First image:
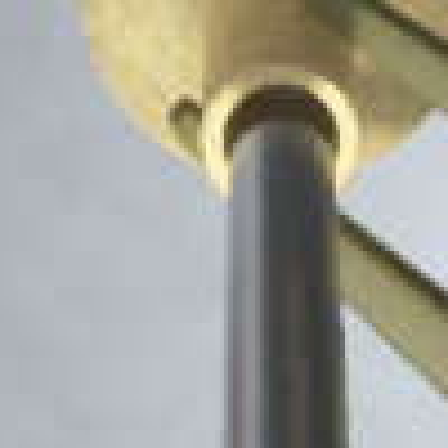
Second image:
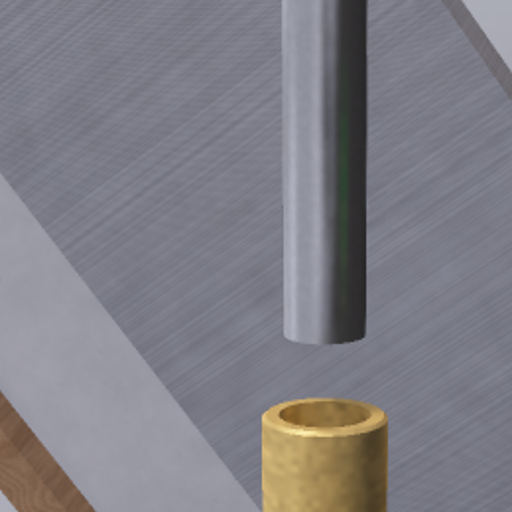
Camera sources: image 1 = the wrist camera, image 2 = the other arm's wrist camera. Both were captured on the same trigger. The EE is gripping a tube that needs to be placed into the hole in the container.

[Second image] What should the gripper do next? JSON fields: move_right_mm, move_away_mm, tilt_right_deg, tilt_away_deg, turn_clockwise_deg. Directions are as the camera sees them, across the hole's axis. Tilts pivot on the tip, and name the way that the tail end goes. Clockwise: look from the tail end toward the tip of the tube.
{"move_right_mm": 0.0, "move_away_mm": 0.0, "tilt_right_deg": 0, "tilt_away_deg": 0, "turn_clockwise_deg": 0}
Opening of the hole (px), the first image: (281, 141)
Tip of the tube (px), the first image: (281, 172)
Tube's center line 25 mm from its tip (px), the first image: (283, 271)
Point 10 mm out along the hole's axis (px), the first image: (281, 177)
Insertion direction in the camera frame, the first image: [0.01, -0.38, 0.92]
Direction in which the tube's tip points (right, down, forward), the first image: [0.01, -0.38, 0.92]
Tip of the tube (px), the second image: (324, 334)
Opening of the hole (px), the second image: (324, 414)
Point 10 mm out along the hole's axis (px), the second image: (324, 321)
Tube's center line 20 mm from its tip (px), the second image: (324, 142)
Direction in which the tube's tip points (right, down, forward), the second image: [0.00, 0.96, 0.27]
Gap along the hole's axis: 8.6 mm
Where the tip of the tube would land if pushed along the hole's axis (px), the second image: (324, 414)
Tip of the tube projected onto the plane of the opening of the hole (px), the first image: (281, 141)
